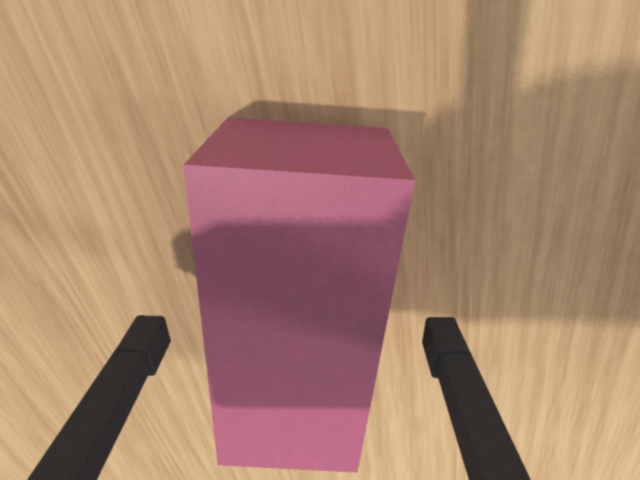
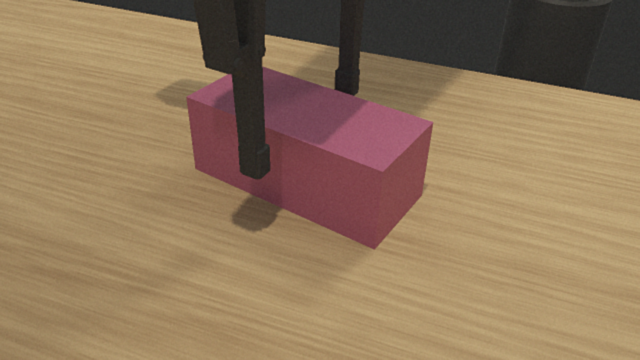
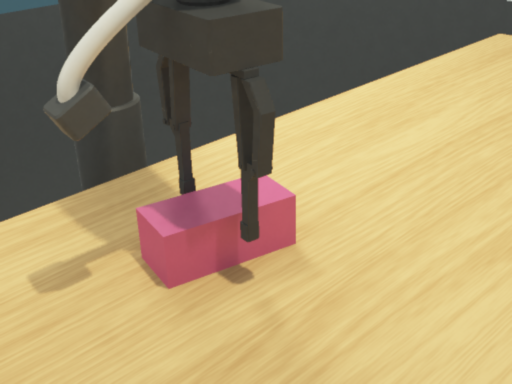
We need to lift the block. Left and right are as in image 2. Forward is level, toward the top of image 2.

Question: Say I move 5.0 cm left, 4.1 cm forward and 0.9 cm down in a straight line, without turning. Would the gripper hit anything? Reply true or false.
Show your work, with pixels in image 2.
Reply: Path of the gripper's tip: (305, 127) to (220, 102)
Height above the table: 3.5 cm to 2.6 cm
Nothing is in the way.
Answer: false
